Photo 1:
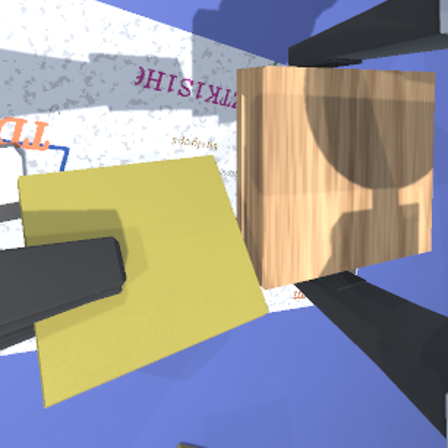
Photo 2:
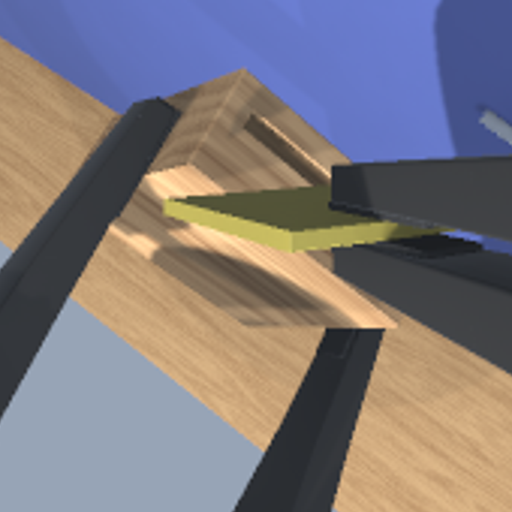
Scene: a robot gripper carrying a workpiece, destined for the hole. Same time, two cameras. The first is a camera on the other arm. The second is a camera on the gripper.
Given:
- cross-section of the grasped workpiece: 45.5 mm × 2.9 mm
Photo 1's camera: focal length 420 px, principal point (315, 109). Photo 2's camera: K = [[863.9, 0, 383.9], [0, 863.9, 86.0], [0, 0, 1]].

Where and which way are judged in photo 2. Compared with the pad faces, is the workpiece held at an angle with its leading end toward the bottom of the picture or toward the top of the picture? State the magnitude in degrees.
0.0°
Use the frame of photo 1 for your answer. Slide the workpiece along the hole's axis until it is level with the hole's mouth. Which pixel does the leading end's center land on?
(258, 225)
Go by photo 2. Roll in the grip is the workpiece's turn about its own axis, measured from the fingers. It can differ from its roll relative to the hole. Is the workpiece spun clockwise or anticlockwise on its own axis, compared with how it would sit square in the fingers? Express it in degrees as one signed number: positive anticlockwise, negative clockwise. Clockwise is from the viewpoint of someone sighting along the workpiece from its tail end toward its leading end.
0.0
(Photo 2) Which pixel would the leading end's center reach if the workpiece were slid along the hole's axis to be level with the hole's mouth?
(261, 199)
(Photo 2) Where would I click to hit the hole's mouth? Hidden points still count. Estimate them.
(328, 185)
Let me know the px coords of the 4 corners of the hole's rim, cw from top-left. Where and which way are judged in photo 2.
(253, 111), (403, 237), (396, 253), (244, 127)
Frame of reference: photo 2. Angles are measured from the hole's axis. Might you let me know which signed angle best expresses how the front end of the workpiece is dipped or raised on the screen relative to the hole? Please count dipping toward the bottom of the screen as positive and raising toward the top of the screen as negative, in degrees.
-9.6°
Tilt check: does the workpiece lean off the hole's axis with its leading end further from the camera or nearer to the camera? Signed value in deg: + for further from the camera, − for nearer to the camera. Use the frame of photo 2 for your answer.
8.9
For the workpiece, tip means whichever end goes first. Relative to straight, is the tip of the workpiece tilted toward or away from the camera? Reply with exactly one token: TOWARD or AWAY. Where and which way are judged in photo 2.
AWAY
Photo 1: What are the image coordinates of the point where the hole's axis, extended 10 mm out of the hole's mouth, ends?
(211, 176)
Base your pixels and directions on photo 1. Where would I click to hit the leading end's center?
(237, 228)
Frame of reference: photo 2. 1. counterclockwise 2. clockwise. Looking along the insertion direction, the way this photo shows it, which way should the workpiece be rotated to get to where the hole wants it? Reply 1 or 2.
2
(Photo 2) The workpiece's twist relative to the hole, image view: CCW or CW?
CCW
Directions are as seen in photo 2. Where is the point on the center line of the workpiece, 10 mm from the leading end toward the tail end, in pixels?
(304, 201)
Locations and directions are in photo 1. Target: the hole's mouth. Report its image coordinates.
(244, 173)
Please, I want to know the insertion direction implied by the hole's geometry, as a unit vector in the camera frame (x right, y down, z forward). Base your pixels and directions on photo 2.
[-0.66, 0.19, 0.72]
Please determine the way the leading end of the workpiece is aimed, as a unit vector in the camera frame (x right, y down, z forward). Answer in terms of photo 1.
[0.75, -0.03, 0.66]
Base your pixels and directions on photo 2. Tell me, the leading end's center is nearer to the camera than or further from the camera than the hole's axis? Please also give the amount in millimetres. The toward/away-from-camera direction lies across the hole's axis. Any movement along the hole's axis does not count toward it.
17.4 mm nearer
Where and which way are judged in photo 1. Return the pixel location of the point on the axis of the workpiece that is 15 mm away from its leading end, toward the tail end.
(184, 241)
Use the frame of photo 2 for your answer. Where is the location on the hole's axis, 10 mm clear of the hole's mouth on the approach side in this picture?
(359, 180)
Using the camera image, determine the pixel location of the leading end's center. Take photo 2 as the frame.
(278, 196)
